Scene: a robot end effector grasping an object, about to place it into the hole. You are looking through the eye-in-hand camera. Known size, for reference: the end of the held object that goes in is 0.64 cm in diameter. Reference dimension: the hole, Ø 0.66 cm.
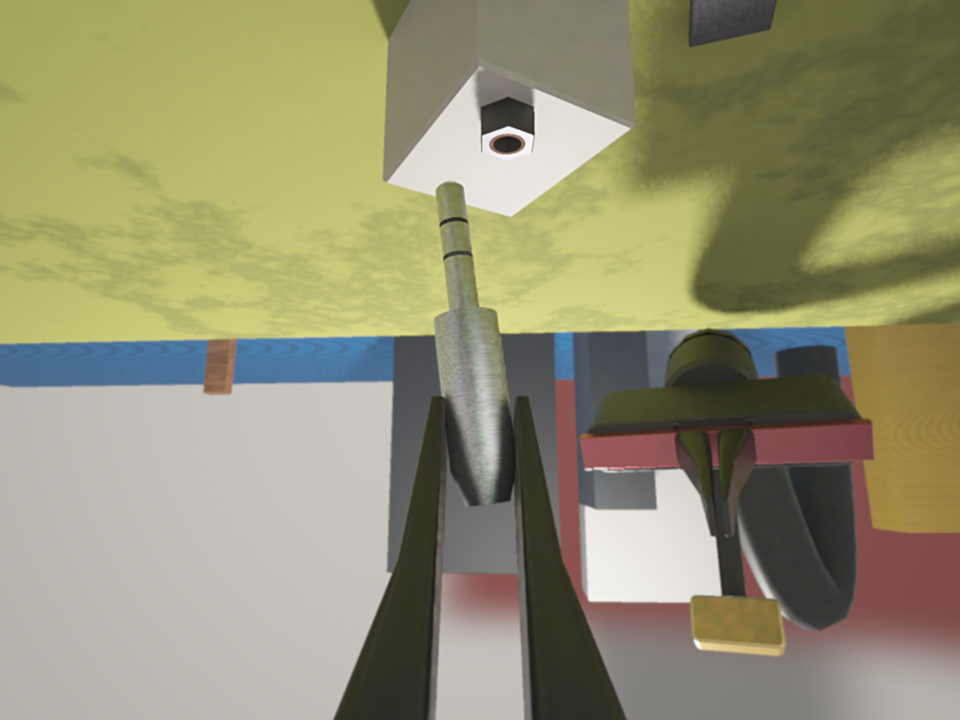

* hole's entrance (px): (507, 144)
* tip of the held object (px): (449, 186)
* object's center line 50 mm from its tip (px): (477, 412)
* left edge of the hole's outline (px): (492, 144)
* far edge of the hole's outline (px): (506, 152)
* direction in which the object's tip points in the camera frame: [-0.12, -0.97, 0.21]
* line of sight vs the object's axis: 61°
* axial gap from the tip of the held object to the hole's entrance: 11.4 mm
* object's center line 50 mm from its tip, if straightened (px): (446, 414)
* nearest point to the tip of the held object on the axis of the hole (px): (507, 190)
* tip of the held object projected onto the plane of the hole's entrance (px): (449, 139)

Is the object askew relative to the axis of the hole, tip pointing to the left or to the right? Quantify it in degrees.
left, 7°

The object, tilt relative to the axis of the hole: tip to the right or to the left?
left

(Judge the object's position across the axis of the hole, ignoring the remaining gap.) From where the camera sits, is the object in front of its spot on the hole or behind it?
in front

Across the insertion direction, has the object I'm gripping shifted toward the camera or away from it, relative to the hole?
It has shifted toward the camera.

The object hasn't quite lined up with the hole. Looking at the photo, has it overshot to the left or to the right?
It has overshot to the left.

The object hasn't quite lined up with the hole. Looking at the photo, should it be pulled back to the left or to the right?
It should be pulled back to the right.
